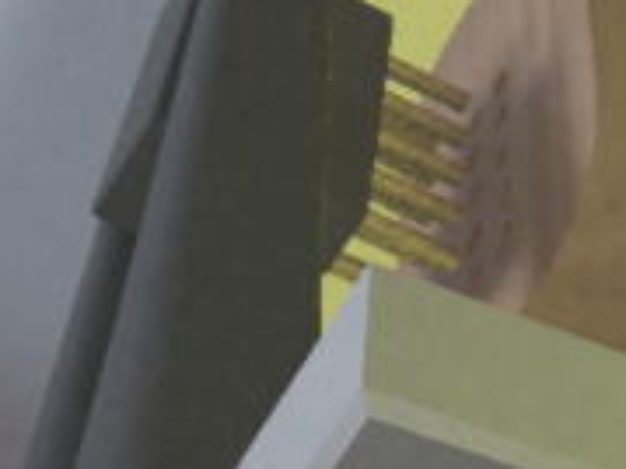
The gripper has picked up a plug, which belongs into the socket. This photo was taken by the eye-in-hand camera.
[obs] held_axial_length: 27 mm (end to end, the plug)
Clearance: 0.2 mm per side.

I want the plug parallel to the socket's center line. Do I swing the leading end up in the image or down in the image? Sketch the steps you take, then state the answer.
Leading end at [445, 197]
20 mm back along its center line: [235, 98]
If it were straight, that would be at [227, 114]
The difference has a component of 17.9 px up in the image
At about 12.33 px/mm, that's 17.9 / 12.33 = 1.5 mm
Its back end leans asin(1.5 / 20) = 4° that way, so its leading end points down in the image
Answer: Up
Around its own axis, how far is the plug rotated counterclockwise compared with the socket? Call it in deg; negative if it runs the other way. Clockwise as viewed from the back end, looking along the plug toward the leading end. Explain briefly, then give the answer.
Across its leading end, its midline runs from [425, 223] to [465, 170]
Matched to the socket, that would run from [425, 223] to [465, 170]
So it's rolled about 0°
Answer: 0
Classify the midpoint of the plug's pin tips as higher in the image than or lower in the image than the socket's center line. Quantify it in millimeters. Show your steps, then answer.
Leading end at [445, 197], socket at [486, 177]
Gap along the axis ≈ 2.9 mm
Pushed straight in, it lands at [476, 208]
Its miss has a component of 33.2 px down in the image
Scale that way ≈ 11.82 px/mm
Offset = 33.2 / 11.82 = 2.8 mm
Answer: Lower, 2.8 mm
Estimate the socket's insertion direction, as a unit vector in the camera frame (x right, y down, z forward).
[0.89, 0.38, 0.24]
